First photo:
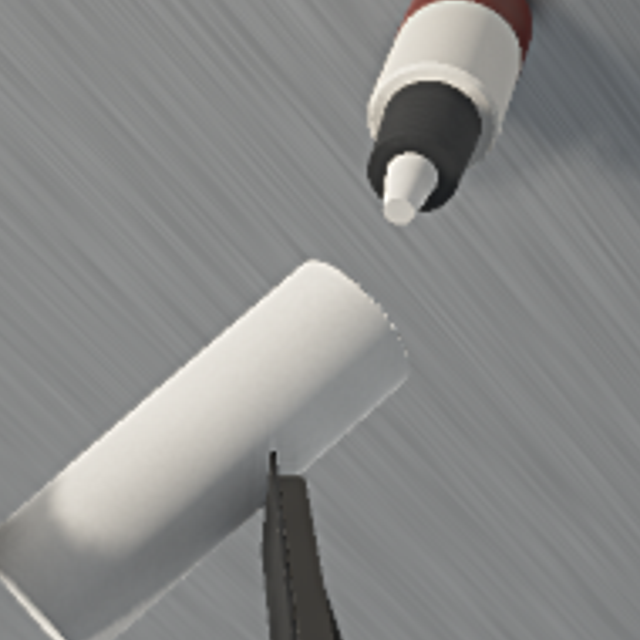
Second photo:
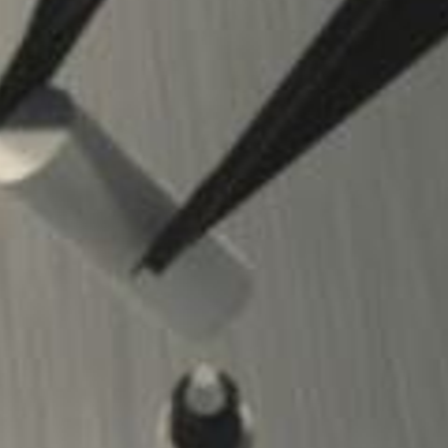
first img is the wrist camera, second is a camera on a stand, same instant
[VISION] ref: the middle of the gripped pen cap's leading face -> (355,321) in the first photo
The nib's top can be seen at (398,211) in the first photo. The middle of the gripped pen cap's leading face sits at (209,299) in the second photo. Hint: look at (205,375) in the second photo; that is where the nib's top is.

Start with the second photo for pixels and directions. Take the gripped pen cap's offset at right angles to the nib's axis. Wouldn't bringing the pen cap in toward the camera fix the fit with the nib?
Yes
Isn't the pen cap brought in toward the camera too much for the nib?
No
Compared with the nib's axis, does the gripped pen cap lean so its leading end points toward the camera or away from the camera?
Toward
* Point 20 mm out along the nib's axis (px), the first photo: (361,309)
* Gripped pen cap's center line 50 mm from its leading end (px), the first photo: (49,588)
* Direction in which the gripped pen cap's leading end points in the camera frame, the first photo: [0.74, -0.65, 0.14]
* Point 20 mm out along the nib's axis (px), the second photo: (203,317)
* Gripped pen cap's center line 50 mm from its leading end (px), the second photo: (39,143)
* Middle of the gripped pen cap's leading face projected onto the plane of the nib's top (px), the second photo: (211,369)
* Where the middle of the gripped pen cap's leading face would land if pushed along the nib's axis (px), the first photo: (401,201)
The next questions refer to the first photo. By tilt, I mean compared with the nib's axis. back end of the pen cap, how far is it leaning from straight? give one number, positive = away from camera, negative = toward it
+23°
